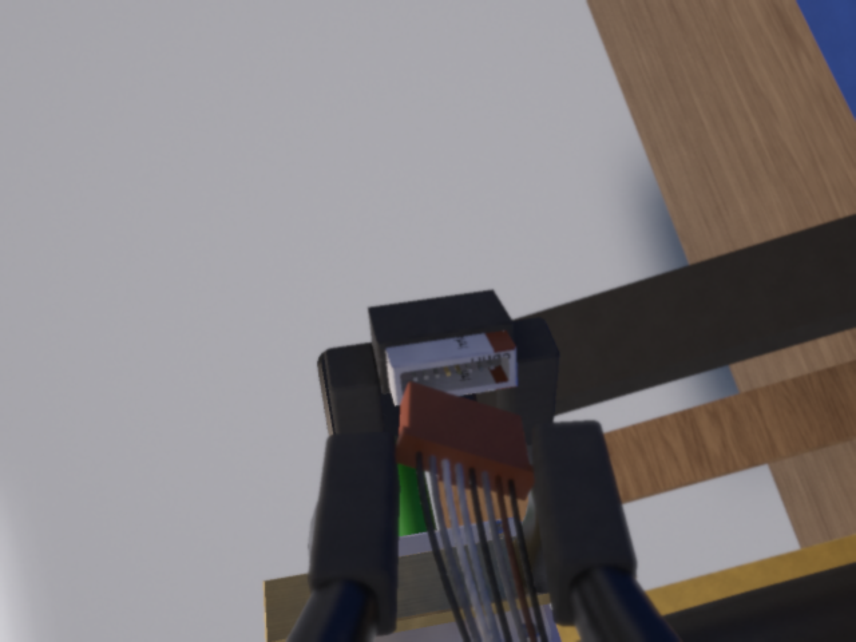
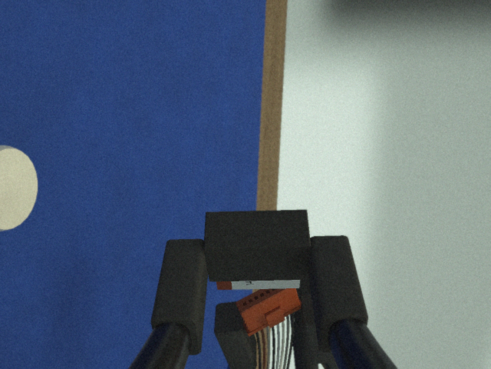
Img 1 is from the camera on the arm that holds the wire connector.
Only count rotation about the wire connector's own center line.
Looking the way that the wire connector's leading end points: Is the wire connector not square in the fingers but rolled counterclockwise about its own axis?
no
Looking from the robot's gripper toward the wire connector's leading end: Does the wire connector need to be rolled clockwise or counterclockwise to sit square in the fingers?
counterclockwise
